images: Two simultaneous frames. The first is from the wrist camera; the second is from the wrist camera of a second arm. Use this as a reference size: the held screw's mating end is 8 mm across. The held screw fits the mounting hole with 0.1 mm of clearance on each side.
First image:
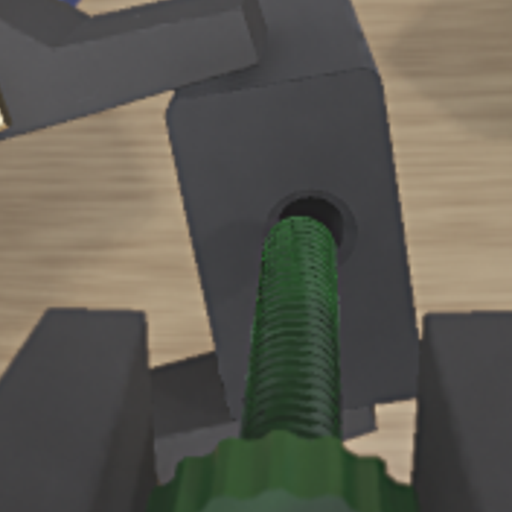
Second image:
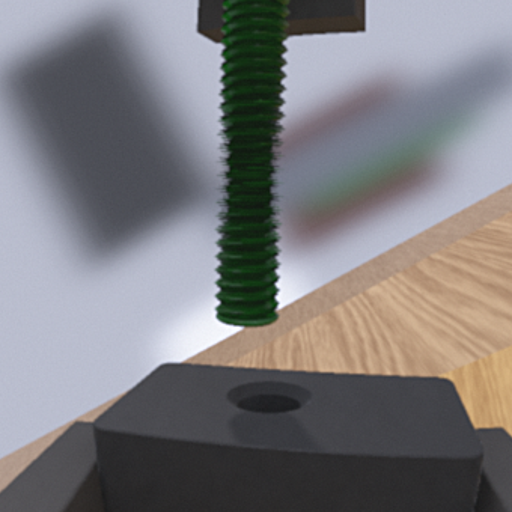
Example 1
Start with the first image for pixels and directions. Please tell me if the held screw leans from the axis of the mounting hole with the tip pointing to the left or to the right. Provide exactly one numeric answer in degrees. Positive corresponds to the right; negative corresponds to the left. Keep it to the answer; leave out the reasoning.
2

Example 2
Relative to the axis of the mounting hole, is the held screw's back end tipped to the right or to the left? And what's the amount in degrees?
left, 2°
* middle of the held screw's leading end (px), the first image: (299, 248)
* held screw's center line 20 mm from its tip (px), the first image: (295, 341)
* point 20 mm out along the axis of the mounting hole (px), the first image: (314, 309)

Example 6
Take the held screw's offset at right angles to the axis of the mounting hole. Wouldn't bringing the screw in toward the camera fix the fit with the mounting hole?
No

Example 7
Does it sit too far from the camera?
No.
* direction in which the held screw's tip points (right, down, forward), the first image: [0.04, -0.26, 0.97]

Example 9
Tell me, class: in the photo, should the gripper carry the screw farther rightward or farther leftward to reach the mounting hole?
It should carry it farther rightward.

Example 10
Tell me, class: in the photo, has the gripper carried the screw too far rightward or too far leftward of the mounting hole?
It has carried it too far leftward.
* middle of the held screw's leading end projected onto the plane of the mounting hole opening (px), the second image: (247, 397)
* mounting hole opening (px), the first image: (310, 233)
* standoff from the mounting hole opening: 10.1 mm
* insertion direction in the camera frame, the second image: [-0.01, 0.98, 0.19]
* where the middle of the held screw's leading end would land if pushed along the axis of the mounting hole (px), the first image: (298, 214)

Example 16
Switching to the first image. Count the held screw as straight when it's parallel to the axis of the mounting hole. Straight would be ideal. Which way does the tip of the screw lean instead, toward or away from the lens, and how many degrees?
Toward the lens, 2°
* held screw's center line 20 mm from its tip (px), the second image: (250, 151)
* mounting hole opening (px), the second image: (269, 396)
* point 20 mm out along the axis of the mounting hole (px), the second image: (270, 237)
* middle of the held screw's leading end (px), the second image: (246, 319)

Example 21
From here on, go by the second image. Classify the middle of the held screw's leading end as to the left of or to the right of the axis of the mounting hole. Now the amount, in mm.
left, 2.8 mm

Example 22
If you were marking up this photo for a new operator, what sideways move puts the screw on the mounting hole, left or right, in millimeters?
Right, 2.8 mm
